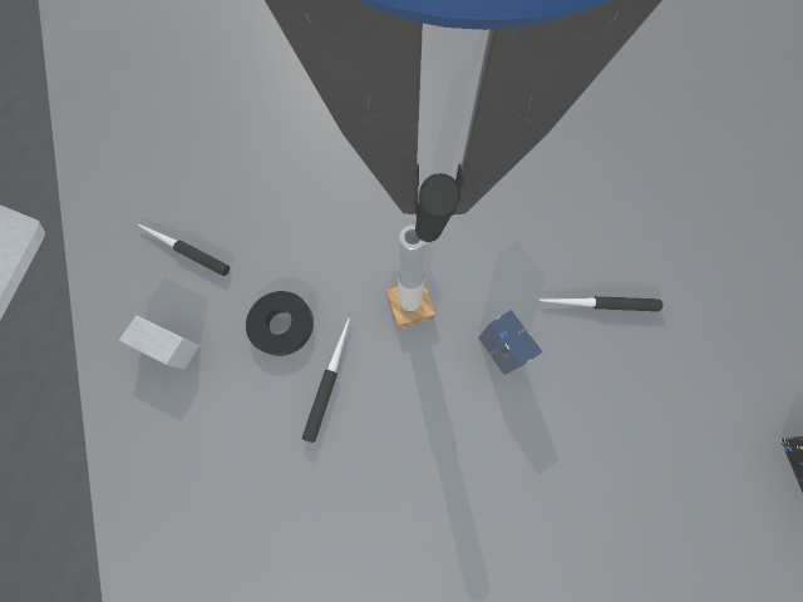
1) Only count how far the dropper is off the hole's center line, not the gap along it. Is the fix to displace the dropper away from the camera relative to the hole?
Yes
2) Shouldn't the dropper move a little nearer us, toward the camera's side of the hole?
No
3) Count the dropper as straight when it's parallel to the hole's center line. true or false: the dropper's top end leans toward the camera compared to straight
true
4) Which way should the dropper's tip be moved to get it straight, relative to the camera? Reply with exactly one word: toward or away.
toward
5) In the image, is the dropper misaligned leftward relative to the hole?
No
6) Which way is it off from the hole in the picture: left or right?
Right
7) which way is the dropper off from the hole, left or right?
right
